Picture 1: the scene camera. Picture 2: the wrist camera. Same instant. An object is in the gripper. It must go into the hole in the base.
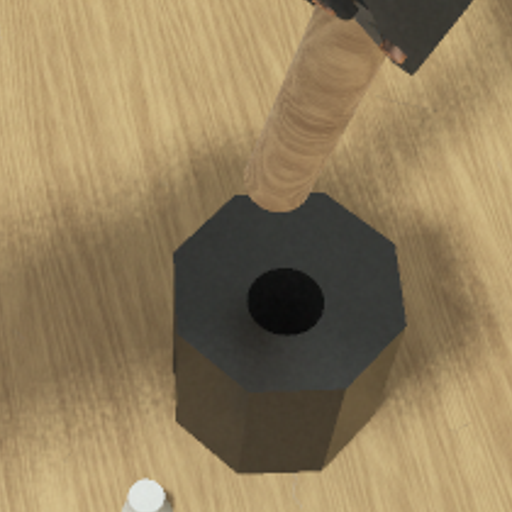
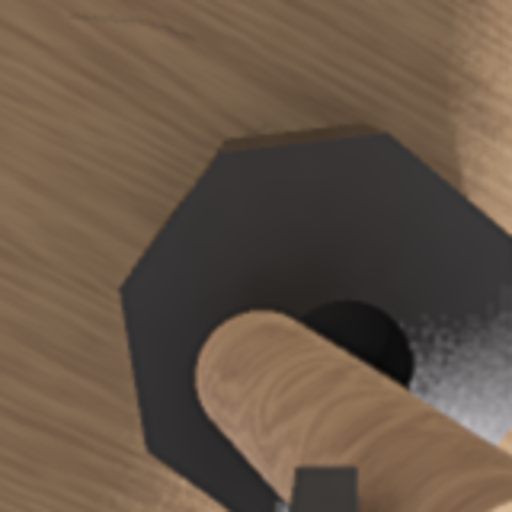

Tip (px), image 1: (277, 181)
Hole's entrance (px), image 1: (285, 301)
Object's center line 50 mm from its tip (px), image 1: (324, 85)
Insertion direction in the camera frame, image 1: [0.03, 0.45, 0.89]
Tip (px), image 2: (260, 376)
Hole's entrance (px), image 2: (347, 367)
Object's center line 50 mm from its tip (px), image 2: (355, 455)
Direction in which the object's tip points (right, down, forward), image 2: [-0.29, -0.29, 0.91]
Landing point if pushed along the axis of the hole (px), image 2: (259, 333)
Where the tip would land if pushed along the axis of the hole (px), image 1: (266, 257)

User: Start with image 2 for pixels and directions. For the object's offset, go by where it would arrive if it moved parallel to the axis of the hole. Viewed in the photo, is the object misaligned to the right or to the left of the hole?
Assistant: Left

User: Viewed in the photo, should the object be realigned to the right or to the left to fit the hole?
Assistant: Right

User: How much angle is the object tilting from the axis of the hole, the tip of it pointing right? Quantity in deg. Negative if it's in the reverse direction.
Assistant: -11.5

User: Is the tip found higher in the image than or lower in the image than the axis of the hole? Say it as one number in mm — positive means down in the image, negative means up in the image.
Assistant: -5.9

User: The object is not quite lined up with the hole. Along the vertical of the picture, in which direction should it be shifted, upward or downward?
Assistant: Downward

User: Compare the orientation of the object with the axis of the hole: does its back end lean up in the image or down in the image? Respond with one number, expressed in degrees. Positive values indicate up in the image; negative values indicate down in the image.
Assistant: +0.1

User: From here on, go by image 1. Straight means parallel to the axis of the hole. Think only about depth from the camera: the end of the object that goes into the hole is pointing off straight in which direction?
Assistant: Away from the camera
